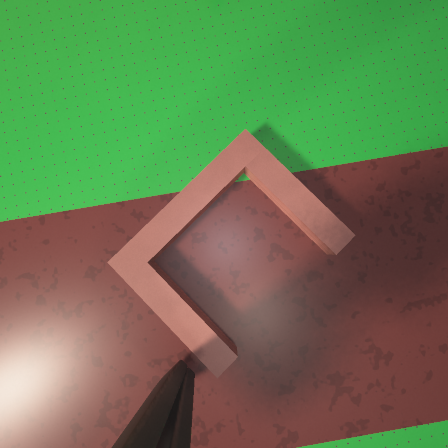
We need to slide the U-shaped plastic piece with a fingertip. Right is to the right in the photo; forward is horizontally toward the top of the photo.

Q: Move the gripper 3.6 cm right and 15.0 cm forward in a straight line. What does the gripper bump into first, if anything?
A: The U-shaped plastic piece
